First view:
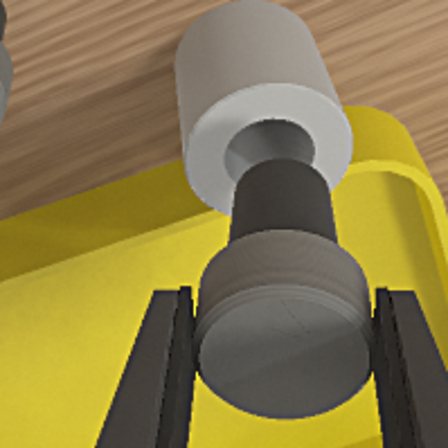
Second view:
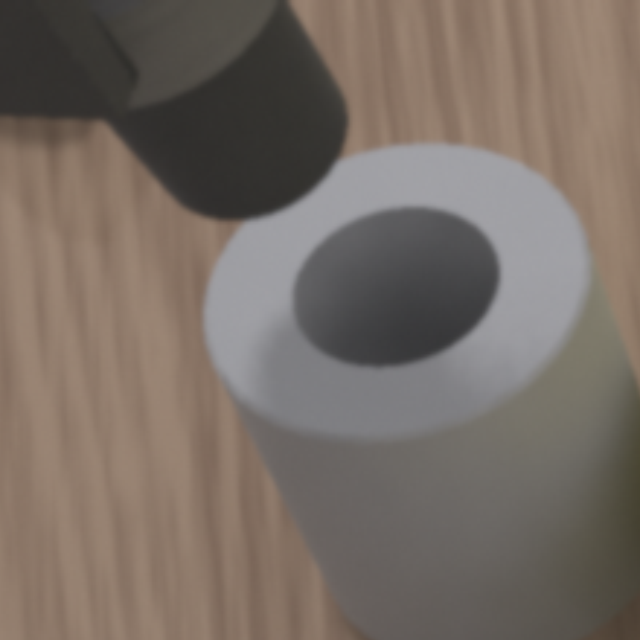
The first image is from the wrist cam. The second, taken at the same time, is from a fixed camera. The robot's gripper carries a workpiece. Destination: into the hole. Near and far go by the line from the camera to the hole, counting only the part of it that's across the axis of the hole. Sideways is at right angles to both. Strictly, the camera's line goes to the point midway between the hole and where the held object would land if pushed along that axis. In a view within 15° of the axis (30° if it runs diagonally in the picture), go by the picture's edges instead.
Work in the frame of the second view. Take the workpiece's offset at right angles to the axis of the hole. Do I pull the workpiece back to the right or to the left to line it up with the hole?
right
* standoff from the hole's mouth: 17 mm

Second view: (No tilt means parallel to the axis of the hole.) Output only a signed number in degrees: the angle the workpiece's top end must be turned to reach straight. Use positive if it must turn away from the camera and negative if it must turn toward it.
6.3

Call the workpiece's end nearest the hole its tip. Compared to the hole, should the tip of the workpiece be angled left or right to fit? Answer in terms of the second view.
Left.

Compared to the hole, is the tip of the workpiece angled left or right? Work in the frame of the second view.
Right.
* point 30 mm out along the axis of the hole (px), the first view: [304, 295]
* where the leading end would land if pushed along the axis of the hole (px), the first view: [264, 130]
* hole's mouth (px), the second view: [396, 285]
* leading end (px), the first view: [282, 198]
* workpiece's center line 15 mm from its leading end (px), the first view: [283, 272]
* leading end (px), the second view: [251, 135]
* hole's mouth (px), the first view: [269, 156]
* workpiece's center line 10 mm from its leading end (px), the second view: [191, 54]
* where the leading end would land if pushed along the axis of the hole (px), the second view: [321, 287]
